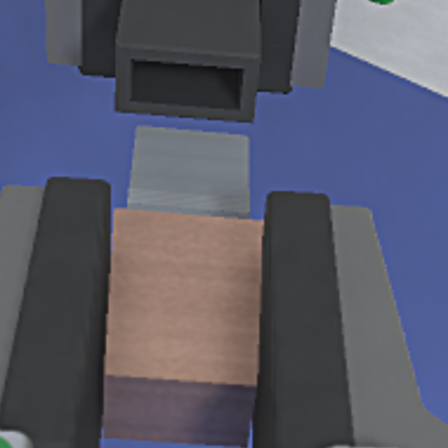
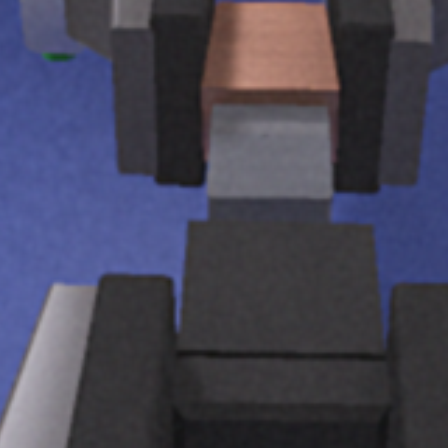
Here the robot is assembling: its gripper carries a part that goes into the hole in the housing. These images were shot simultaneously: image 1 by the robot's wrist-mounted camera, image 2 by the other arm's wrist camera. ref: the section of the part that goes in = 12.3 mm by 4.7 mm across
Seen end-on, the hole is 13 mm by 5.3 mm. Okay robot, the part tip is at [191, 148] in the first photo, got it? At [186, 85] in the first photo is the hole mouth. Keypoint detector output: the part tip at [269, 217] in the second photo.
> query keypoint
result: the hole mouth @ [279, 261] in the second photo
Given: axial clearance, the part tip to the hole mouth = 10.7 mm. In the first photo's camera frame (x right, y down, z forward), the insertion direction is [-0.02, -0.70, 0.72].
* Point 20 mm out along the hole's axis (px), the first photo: [180, 180]
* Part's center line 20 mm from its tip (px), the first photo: [185, 256]
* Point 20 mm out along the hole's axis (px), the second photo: [279, 154]
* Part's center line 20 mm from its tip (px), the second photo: [270, 121]
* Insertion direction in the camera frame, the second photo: [0.03, 0.68, -0.73]
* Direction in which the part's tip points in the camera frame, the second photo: [0.03, 0.68, -0.73]
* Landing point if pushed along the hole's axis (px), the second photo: [269, 278]
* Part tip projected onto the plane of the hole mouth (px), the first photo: [193, 99]

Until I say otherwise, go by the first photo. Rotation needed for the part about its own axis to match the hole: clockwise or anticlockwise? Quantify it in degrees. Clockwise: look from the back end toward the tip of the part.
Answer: 1° anticlockwise

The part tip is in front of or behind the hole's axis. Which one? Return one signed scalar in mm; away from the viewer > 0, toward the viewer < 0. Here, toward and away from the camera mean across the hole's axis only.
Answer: 1.8

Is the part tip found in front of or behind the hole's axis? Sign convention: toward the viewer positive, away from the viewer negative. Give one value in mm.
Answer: -1.8

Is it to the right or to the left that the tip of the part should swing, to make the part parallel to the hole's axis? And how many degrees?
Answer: 0°

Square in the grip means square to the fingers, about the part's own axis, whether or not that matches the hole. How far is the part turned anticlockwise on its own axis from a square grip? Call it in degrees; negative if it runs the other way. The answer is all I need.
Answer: -2
